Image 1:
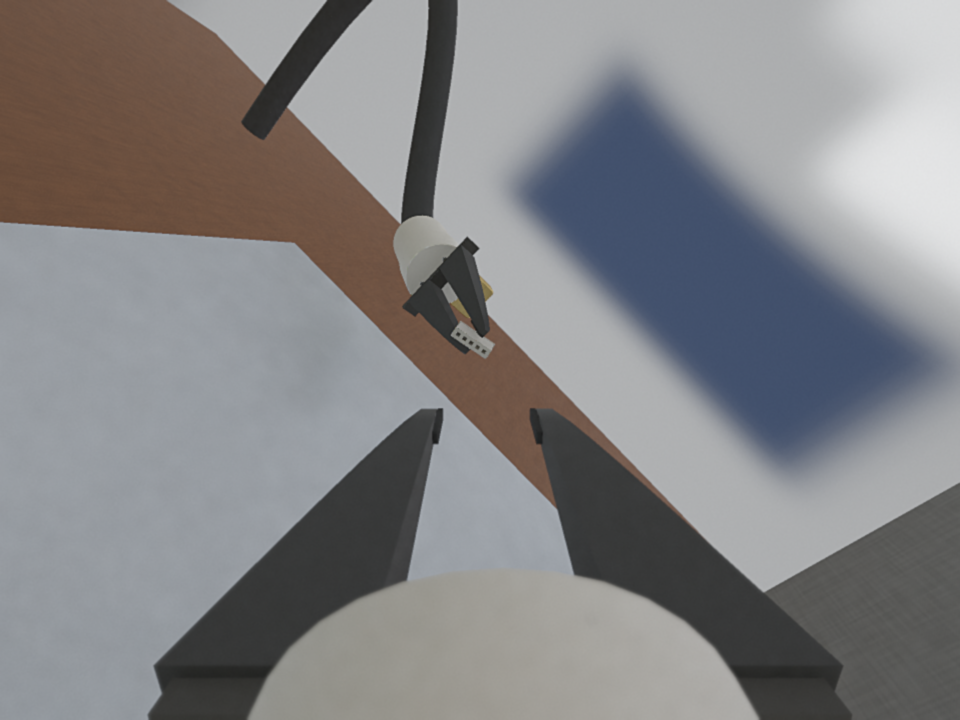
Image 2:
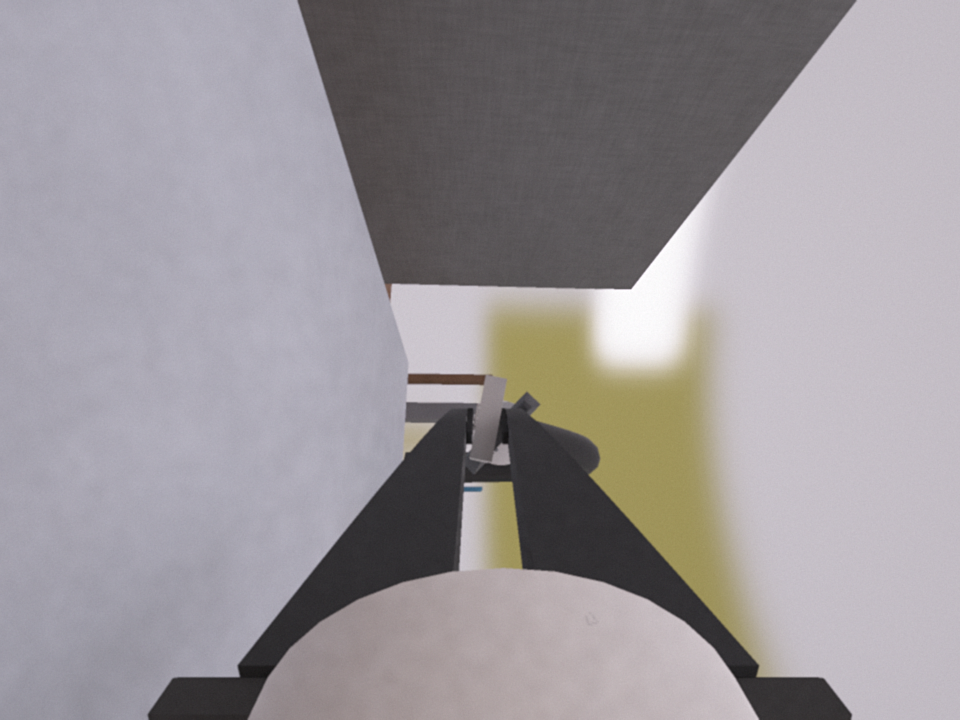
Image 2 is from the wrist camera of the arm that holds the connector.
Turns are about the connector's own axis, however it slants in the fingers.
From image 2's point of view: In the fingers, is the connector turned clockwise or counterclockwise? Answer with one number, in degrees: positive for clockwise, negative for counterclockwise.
11

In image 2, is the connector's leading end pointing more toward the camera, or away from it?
Away

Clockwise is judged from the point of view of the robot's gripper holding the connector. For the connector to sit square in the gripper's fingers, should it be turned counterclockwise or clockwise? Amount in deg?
Counterclockwise, 11°

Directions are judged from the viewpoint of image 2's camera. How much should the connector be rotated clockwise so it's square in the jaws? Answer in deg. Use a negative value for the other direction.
-11
